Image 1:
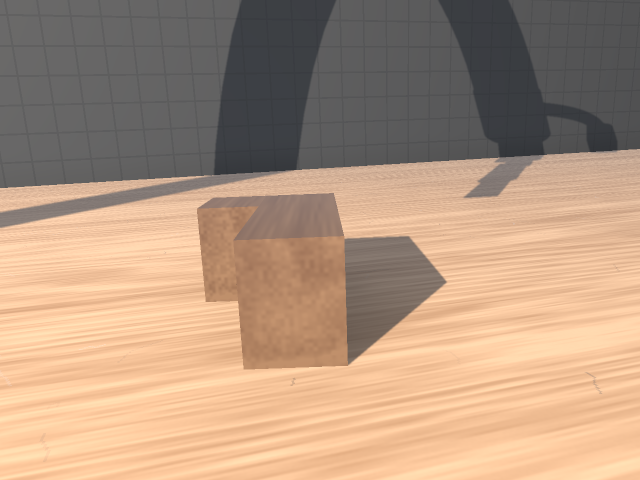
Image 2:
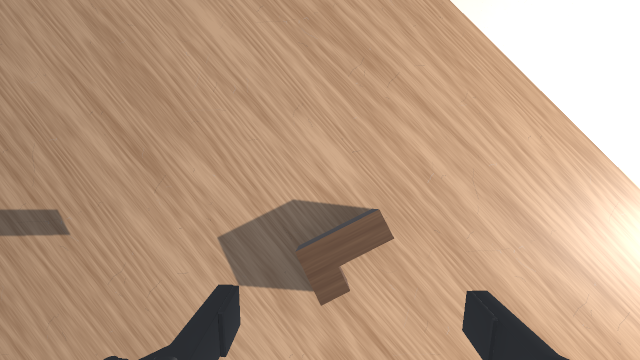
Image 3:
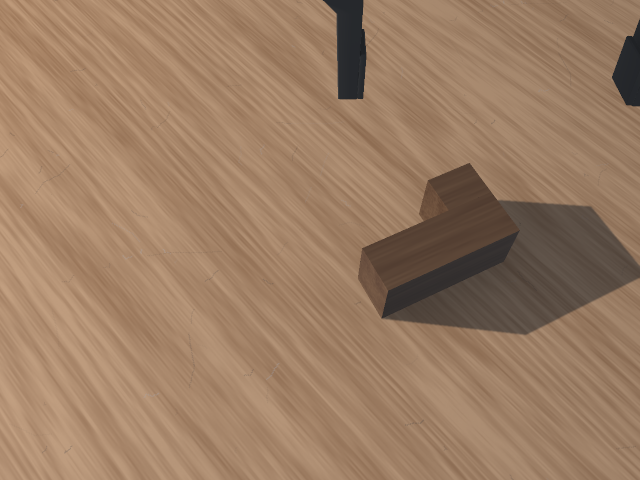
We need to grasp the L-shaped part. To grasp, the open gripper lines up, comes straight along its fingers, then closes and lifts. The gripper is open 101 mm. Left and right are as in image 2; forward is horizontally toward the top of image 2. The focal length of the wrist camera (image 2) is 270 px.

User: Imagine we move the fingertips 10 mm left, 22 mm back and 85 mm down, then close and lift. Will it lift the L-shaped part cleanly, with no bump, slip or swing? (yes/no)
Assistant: no
